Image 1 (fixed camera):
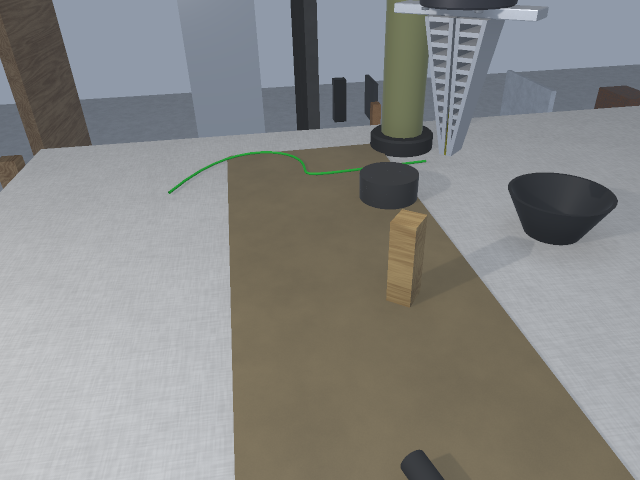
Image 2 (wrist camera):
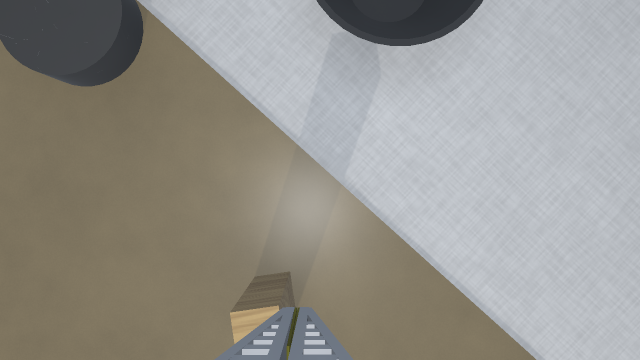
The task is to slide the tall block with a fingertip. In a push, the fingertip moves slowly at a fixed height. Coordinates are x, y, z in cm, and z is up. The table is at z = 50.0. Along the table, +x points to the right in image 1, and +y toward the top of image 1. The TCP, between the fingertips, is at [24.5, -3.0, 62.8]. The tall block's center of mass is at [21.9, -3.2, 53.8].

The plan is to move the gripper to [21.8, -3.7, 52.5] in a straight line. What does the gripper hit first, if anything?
The tall block
